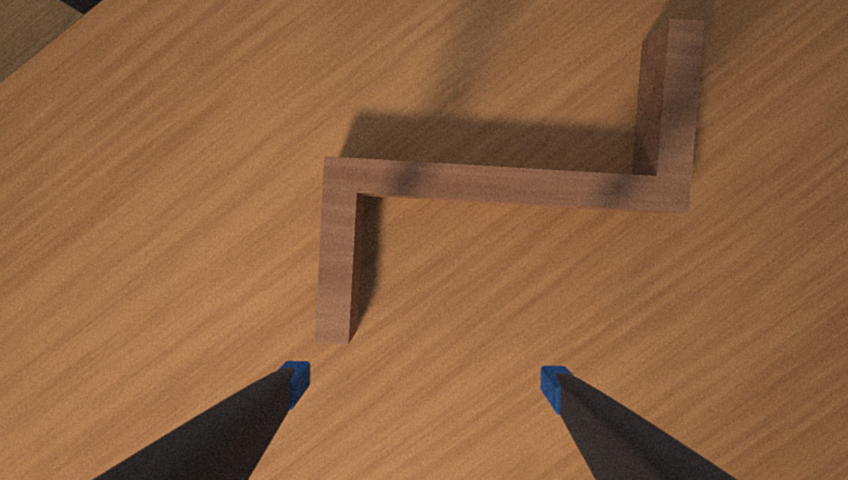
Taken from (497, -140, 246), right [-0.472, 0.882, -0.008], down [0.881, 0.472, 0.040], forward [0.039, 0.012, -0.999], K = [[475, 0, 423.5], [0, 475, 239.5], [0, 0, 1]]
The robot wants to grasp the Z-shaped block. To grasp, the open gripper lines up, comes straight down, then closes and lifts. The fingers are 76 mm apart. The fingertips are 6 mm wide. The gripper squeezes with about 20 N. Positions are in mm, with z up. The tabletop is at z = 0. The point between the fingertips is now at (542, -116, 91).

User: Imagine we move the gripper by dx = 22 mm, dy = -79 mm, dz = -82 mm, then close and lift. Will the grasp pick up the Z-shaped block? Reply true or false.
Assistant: false

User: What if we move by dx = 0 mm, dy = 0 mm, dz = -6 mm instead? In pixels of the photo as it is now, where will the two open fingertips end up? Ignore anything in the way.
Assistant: (315, 368) and (535, 372)
